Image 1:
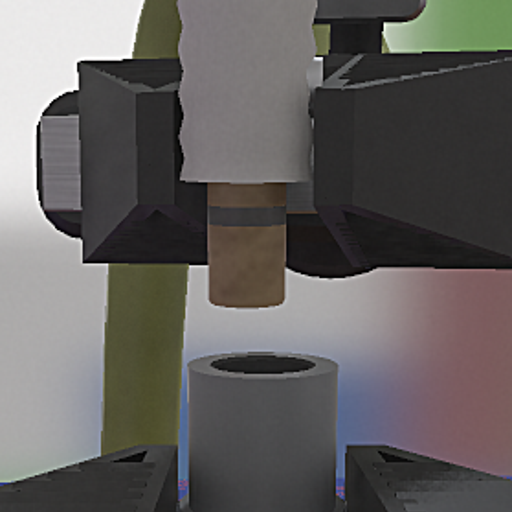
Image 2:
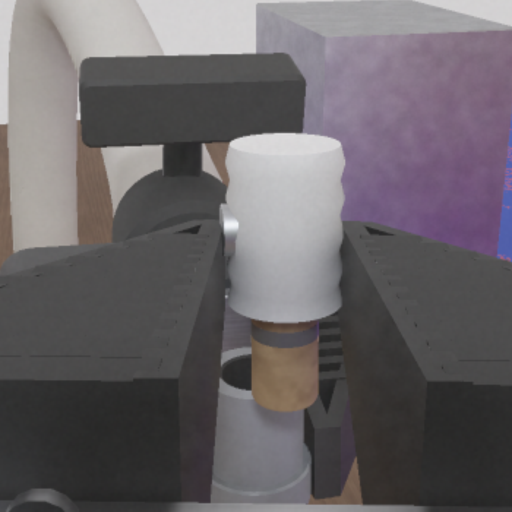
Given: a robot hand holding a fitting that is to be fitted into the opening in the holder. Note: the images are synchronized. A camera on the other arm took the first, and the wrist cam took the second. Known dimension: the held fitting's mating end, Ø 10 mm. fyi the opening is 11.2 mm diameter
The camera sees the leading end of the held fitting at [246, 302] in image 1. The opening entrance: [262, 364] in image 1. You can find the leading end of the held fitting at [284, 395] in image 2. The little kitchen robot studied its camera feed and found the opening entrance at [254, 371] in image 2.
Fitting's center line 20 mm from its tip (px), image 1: [247, 142]
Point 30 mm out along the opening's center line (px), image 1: [263, 91]
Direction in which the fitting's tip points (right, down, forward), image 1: [0.00, 0.97, 0.24]
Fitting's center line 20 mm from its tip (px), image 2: [284, 269]
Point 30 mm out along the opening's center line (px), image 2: [254, 205]
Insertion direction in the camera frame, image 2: [0.00, 0.97, 0.26]
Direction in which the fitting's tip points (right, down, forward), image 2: [0.01, 0.98, 0.21]
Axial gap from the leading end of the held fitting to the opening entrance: 5.2 mm
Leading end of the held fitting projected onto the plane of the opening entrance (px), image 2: [284, 425]
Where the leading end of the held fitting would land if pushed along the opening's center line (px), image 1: [246, 342]
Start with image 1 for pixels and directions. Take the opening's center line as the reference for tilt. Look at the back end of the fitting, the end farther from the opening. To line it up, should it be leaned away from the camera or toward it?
Away
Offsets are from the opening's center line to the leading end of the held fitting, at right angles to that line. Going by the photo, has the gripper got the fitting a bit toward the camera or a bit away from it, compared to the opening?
A bit away from the camera, 16.3 mm.
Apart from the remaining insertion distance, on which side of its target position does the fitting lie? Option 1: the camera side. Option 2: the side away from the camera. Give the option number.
2
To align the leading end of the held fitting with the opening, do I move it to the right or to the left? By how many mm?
2.0 mm right
